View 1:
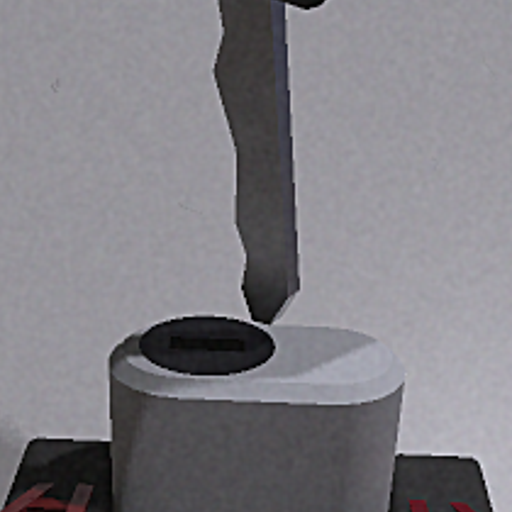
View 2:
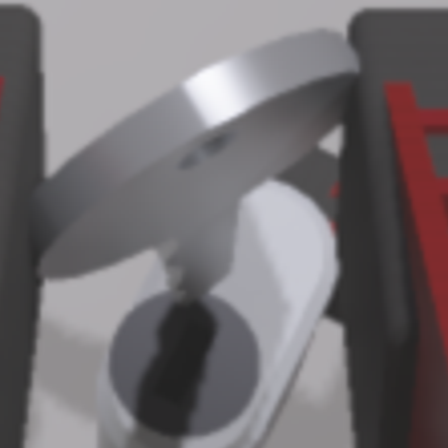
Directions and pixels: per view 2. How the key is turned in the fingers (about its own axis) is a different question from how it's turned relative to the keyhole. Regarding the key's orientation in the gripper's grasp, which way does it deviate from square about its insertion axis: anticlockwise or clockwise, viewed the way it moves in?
Anticlockwise

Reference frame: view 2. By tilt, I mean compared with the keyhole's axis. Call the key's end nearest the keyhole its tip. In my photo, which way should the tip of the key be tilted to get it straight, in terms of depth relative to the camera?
Toward the camera

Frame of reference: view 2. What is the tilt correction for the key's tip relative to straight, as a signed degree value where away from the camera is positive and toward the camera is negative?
-6.2°

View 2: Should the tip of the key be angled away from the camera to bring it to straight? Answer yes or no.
no

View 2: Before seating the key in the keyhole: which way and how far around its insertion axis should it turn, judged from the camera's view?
counterclockwise 33.1°

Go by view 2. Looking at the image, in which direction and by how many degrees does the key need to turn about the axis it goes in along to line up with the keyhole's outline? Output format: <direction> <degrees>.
counterclockwise 33.1

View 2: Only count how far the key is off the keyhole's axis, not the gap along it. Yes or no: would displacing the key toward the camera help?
Yes
